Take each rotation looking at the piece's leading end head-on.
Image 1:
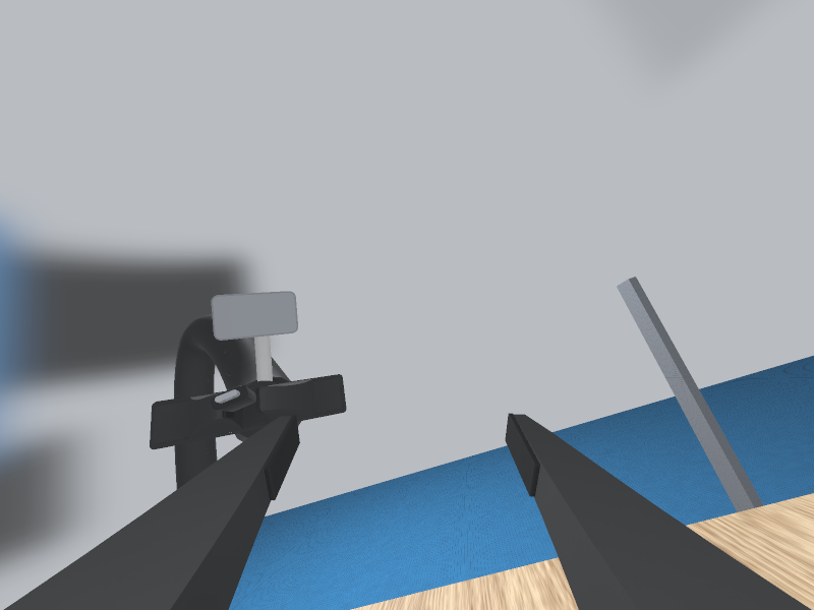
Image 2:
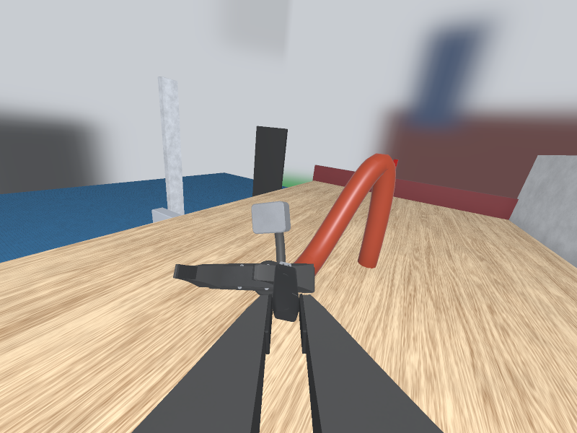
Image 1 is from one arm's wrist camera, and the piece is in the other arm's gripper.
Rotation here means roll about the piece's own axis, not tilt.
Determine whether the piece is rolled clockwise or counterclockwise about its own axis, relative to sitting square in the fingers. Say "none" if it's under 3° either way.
Counterclockwise
